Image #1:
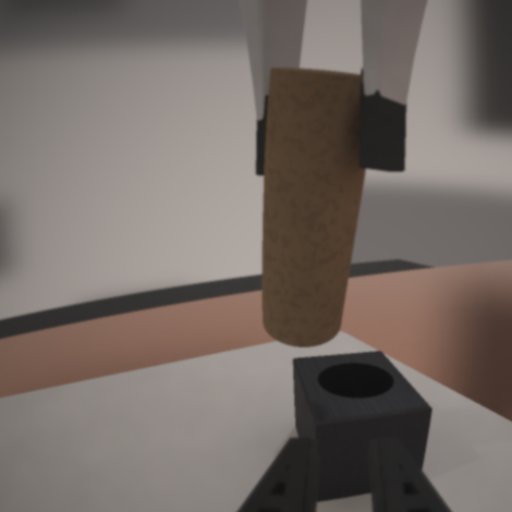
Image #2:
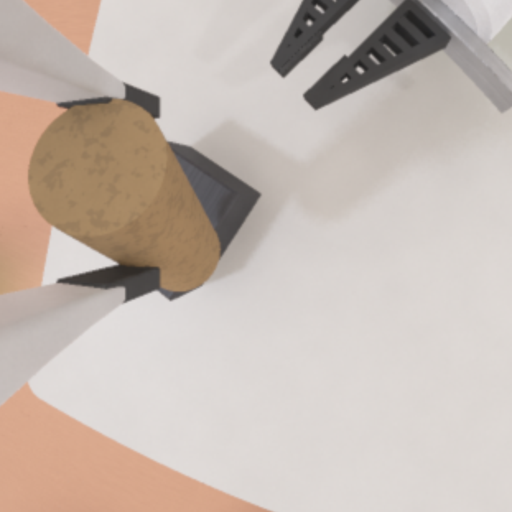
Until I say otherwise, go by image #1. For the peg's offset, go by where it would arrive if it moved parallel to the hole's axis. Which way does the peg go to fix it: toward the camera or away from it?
Away from the camera, 9 mm.

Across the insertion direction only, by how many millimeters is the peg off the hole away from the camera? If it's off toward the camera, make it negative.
-9 mm

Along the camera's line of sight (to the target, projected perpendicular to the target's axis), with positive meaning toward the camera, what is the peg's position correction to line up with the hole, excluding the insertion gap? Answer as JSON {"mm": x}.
{"mm": -9}

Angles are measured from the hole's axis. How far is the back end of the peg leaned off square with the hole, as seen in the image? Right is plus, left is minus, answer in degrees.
5°

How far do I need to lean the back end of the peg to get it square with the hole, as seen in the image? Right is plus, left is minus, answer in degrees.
-5°

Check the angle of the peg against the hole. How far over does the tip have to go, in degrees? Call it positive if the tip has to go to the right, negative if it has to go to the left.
+5°

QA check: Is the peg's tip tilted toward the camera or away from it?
The tip is tilted 21° away from the camera.

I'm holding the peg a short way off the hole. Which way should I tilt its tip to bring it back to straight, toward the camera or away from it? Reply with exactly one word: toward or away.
toward

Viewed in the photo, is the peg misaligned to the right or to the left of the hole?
Left
